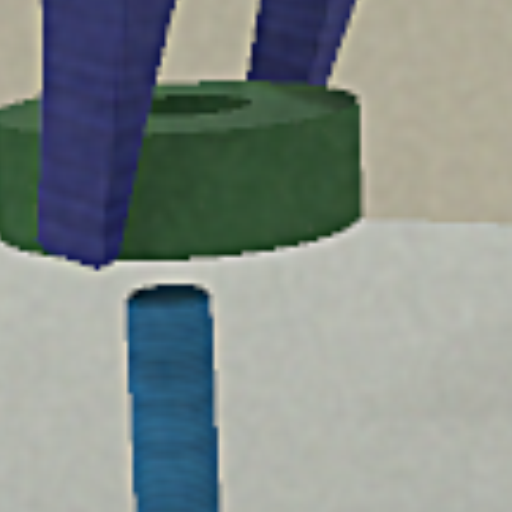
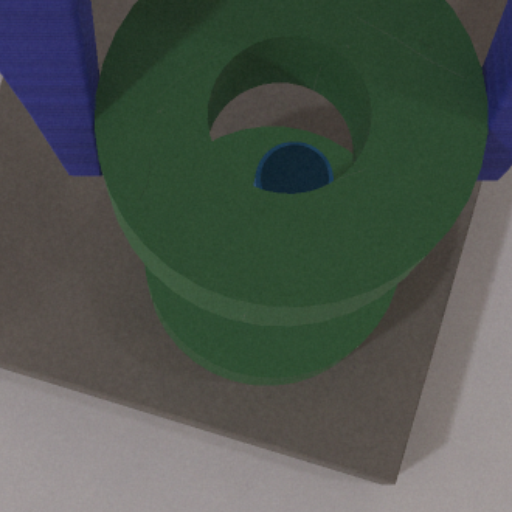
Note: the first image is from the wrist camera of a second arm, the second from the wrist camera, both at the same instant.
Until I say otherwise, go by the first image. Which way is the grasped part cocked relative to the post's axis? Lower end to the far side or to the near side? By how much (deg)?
0°
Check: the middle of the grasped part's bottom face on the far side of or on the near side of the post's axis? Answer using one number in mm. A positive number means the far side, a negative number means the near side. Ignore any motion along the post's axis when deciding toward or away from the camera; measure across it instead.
1.4
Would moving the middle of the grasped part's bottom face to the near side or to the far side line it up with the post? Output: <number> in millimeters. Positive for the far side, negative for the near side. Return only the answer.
-1.4
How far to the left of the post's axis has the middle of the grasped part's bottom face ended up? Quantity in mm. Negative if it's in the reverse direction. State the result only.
-1.4
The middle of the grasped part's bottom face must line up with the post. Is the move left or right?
Left
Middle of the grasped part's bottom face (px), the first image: (180, 222)
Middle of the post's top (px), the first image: (167, 292)
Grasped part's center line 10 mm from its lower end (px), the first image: (175, 110)
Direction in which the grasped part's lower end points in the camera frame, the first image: [0.04, 1.00, 0.08]
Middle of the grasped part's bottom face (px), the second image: (279, 153)
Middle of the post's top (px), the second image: (294, 177)
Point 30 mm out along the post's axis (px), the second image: (333, 53)
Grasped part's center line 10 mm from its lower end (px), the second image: (288, 115)
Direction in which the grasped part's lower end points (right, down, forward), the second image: [0.06, 0.11, 0.99]
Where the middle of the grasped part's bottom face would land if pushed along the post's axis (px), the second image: (274, 172)
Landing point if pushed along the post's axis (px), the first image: (183, 288)
